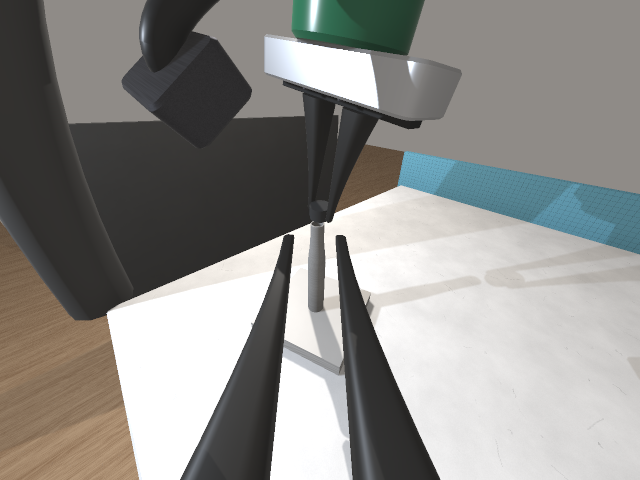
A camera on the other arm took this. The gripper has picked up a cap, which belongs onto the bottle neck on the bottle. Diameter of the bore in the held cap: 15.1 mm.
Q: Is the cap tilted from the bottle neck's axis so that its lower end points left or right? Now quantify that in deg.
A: right, 1 deg

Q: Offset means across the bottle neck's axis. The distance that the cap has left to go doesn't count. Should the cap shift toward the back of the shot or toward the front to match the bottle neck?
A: Toward the back

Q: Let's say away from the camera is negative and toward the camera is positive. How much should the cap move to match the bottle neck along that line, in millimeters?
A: -5 mm

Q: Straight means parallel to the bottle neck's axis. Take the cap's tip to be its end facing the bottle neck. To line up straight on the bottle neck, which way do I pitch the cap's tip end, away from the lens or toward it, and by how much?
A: Toward the lens, 8°

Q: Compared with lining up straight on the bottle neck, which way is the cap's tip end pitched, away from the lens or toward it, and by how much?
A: Away from the lens, 8°
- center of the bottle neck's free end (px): (317, 223)
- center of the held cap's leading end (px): (320, 216)
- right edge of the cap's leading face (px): (330, 217)
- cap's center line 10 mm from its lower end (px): (320, 208)
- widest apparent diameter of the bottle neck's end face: 14 px
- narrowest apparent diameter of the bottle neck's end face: 7 px
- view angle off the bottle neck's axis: 61 deg
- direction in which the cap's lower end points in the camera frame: [-0.02, 0.79, 0.62]
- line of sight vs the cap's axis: 55 deg
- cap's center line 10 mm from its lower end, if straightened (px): (320, 207)
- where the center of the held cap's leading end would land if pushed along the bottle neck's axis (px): (319, 226)
